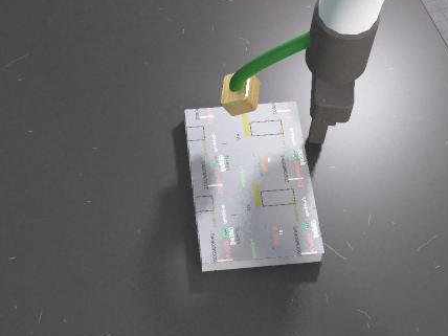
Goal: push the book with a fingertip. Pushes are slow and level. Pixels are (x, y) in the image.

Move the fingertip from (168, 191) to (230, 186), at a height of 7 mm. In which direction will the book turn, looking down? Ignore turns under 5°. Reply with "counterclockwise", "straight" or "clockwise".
straight

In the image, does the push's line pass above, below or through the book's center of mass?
Through it

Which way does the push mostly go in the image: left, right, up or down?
right
